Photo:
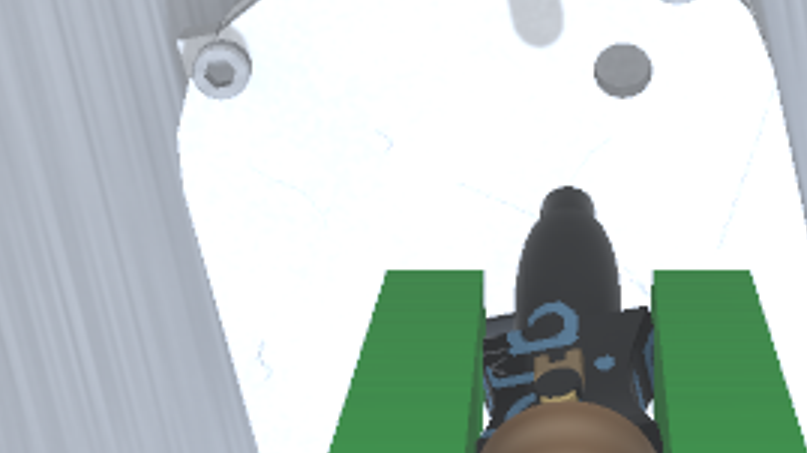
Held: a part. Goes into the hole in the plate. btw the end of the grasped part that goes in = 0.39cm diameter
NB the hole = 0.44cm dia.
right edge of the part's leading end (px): (594, 208)
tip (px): (567, 209)
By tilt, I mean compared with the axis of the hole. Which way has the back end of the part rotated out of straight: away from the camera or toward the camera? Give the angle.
Away from the camera, 3°
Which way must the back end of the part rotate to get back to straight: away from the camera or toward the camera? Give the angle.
Toward the camera, 3°
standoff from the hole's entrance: 8.5 mm
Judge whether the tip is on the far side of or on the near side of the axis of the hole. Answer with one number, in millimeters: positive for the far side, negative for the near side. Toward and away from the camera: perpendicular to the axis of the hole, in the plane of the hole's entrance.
7.0
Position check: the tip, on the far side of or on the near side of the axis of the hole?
far side
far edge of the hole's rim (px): (623, 98)
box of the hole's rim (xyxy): [593, 43, 652, 98]
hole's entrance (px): (623, 70)
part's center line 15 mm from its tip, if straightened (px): (567, 315)
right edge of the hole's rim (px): (652, 69)
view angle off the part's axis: 29°
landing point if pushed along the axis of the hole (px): (567, 159)
